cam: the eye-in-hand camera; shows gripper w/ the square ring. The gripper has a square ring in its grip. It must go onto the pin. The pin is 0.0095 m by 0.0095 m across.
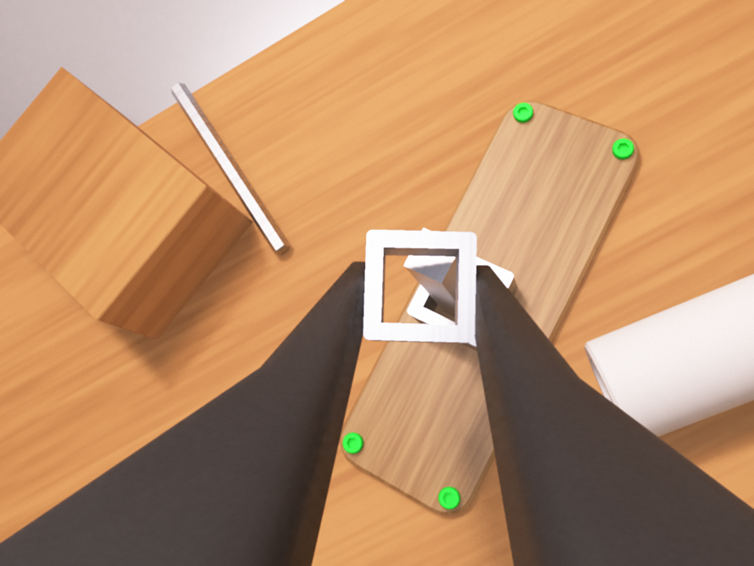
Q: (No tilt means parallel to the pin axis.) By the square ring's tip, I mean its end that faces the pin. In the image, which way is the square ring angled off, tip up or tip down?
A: Tip up
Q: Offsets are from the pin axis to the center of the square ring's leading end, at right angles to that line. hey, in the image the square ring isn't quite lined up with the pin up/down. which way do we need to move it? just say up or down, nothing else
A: up
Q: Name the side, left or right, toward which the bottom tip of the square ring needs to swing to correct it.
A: right
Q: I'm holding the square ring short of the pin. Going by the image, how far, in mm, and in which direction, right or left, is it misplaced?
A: 1.9 mm, left
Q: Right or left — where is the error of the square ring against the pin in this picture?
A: Left
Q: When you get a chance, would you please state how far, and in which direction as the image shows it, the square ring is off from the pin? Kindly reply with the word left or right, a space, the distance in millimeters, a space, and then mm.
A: left 1.9 mm
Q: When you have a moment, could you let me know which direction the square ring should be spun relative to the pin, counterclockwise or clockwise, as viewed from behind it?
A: Clockwise
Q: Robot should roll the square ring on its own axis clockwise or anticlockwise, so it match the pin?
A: clockwise
